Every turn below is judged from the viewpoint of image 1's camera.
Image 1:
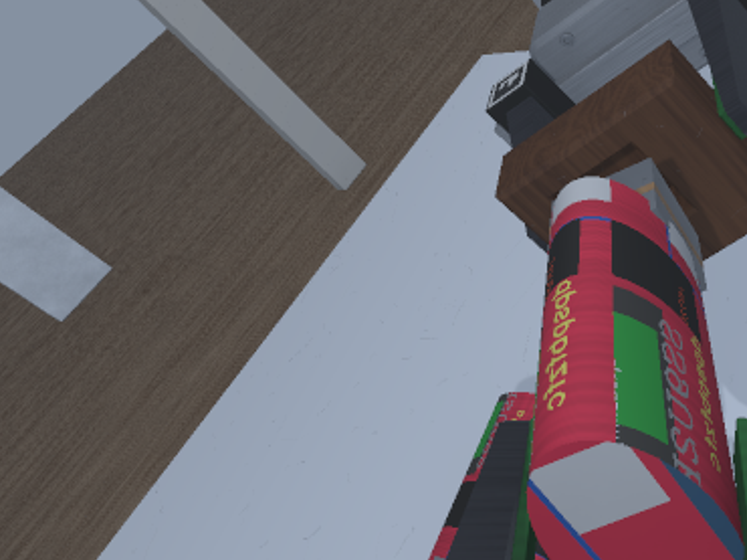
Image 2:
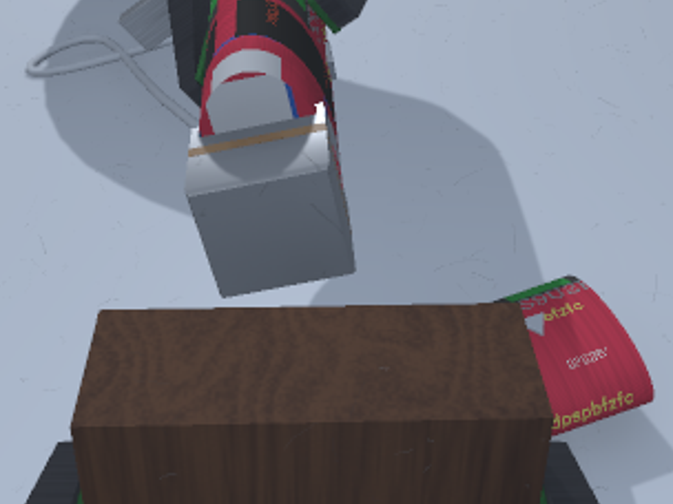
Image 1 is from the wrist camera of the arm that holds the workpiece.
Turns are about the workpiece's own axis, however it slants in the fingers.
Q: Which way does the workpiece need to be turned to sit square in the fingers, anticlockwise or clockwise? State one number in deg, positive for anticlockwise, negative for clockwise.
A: -26.7
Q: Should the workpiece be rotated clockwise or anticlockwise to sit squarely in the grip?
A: Clockwise
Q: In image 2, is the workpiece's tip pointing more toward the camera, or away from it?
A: Toward
